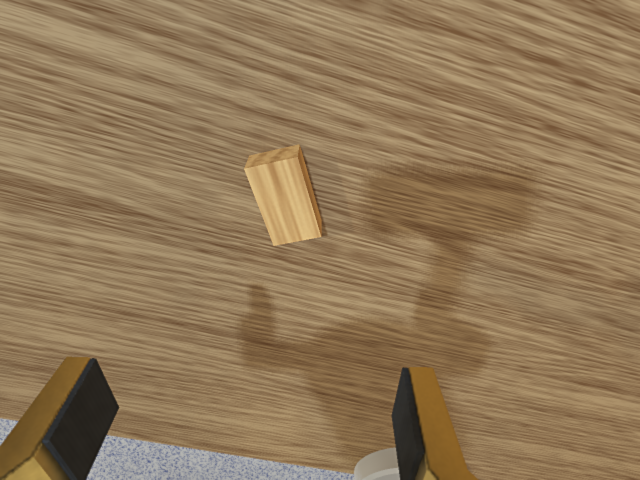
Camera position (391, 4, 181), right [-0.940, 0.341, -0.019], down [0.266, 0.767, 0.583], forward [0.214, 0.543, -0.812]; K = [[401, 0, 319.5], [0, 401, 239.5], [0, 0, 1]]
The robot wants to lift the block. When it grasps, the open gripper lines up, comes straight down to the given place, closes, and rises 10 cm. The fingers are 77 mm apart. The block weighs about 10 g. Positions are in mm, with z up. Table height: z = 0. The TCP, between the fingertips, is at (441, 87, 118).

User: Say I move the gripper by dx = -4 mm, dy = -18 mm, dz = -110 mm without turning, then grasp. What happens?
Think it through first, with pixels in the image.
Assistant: Open fingertips: (199, 152) and (364, 157)
Their height above the table: 7 mm
Way in: clear.
The fingers overlap it by 8 mm from their tips.
Width at the pads: 27 mm
Once gripped, the pads press on it about 5° from head-on.
Weight: about 10 g
Center of mass: (286, 197), 19 mm horizontally from the middle of where it's gripped
The pads can hold that.
Answer: It's held firmly, and lifts cleanly.
